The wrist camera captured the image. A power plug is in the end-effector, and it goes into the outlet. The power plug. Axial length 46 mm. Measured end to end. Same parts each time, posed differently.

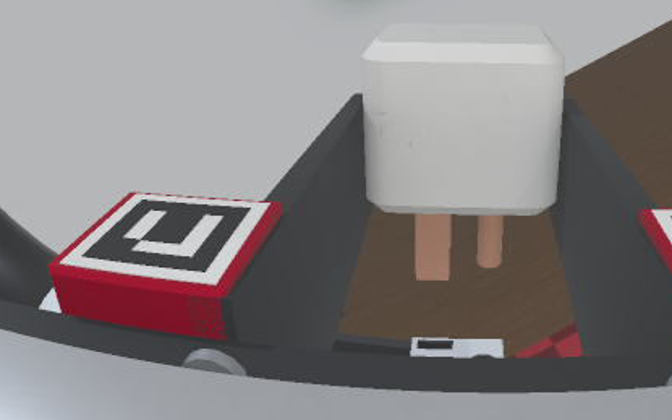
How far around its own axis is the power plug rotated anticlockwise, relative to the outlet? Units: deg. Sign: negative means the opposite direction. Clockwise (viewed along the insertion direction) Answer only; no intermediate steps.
0

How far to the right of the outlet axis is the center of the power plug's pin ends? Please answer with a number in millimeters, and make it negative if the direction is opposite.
0

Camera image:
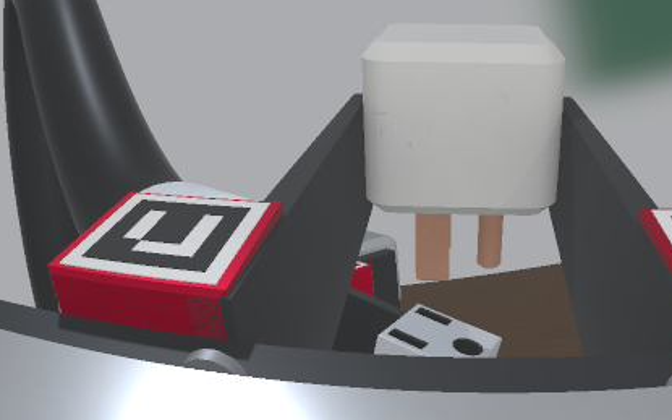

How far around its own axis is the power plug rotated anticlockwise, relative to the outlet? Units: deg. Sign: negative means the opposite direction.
23

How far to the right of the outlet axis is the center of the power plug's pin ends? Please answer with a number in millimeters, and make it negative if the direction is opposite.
0

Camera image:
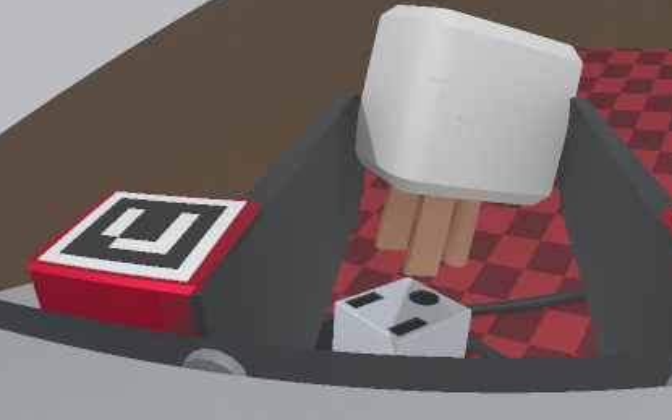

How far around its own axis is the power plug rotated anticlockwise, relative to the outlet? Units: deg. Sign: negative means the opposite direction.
-19

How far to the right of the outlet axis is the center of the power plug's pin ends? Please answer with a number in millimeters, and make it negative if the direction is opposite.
4

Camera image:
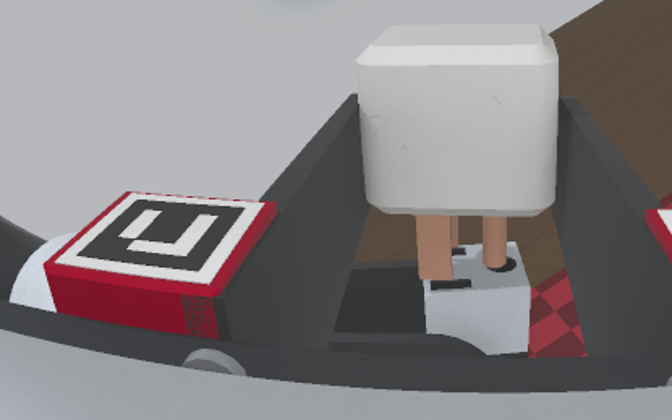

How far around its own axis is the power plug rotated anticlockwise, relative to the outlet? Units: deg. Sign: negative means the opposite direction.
-10

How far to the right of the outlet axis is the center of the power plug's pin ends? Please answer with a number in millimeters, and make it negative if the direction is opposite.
-2

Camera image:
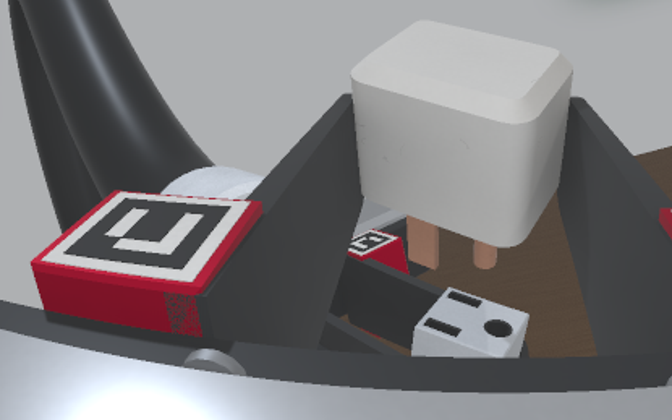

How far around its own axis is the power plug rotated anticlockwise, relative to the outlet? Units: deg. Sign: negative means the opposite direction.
-3

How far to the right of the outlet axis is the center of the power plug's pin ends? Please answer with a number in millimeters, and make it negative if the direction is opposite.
-6

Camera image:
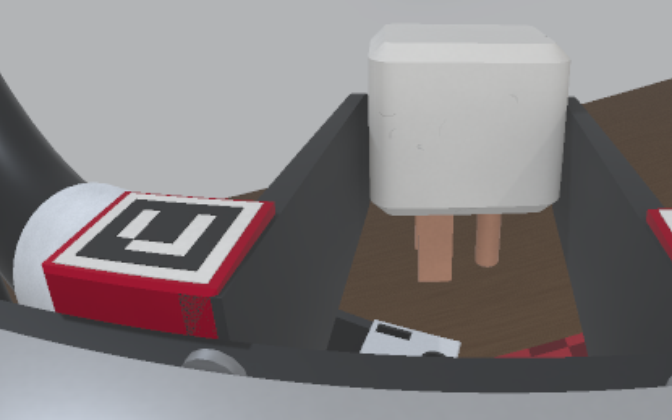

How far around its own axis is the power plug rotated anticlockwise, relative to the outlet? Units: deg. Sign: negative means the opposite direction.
14

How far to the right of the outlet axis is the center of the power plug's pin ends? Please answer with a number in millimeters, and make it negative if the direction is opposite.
5

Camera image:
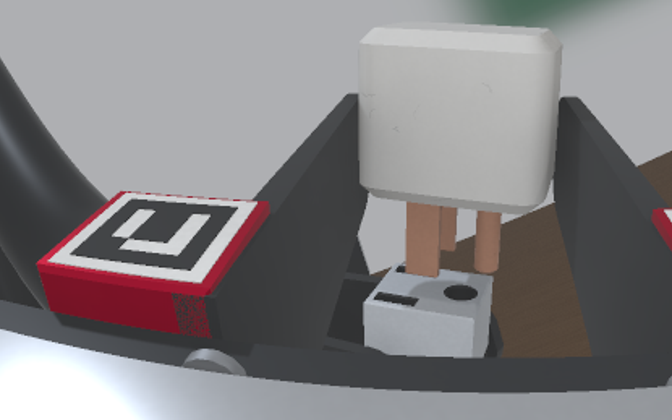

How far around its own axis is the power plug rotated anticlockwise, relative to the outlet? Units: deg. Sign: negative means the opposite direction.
-1

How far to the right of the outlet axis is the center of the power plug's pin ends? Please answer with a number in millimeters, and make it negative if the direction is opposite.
5

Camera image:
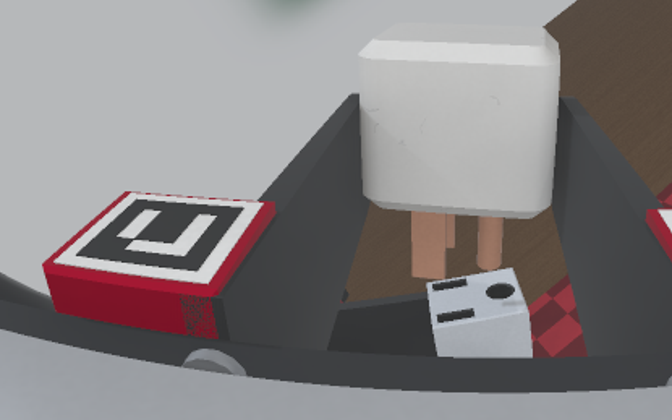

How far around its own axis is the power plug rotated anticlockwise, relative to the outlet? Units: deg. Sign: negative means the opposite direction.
-14

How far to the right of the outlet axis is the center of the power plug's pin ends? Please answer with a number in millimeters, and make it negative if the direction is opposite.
-2
